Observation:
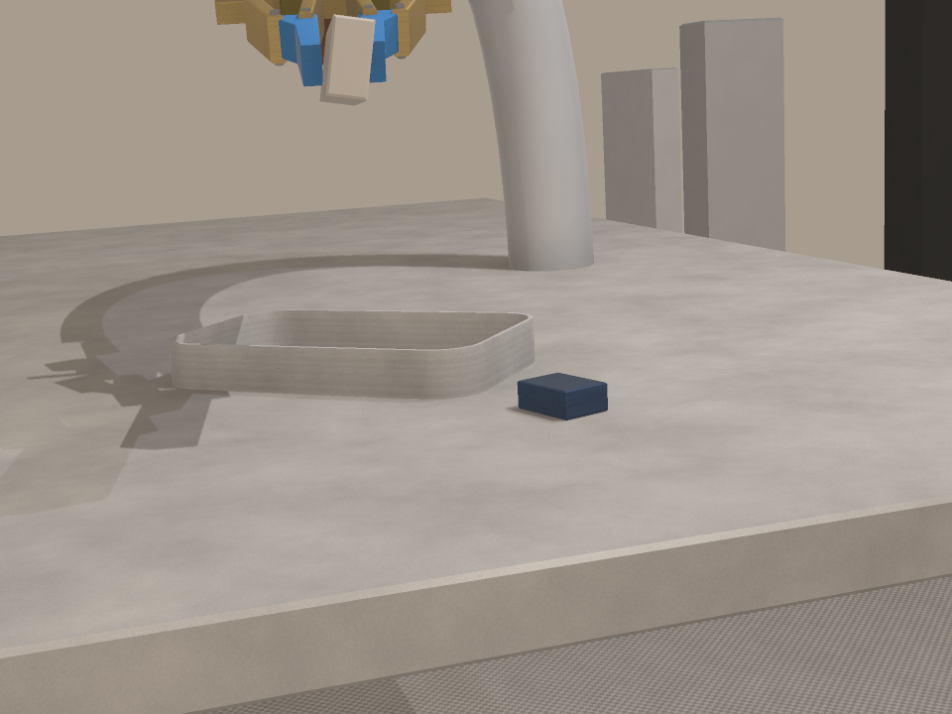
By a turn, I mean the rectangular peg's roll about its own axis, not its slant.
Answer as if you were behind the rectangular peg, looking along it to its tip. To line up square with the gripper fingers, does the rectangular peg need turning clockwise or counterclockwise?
Clockwise
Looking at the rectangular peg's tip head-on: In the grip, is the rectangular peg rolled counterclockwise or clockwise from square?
Clockwise
